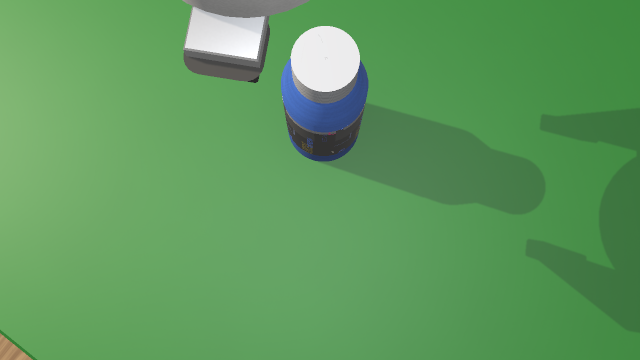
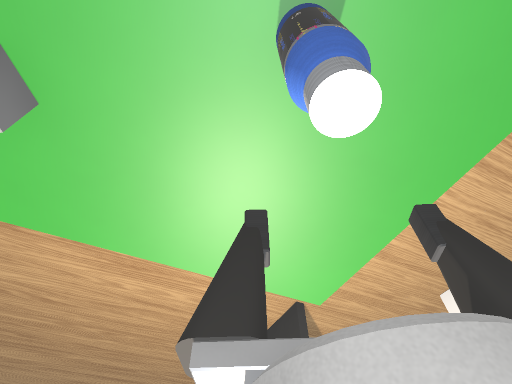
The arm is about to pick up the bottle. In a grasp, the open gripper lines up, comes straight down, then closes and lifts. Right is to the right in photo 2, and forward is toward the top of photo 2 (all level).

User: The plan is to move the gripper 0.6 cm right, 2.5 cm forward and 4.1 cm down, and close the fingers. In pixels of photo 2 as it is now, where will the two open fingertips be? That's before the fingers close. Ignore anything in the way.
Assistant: (279, 102) and (404, 97)

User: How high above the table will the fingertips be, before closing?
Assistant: 10.4 cm

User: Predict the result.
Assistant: It's held firmly, and lifts cleanly.

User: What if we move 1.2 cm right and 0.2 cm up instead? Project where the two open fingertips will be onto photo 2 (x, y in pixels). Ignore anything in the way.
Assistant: (300, 220) and (445, 215)

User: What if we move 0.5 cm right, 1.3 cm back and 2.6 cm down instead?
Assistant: (274, 197) and (387, 193)

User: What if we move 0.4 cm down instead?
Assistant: (266, 208) and (405, 204)

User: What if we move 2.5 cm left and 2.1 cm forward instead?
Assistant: (188, 169) and (352, 163)
